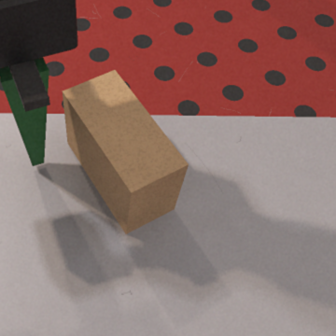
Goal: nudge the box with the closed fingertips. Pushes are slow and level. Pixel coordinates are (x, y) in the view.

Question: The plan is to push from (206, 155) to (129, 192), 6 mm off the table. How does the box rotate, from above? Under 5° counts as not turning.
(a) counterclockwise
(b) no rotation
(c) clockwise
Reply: c
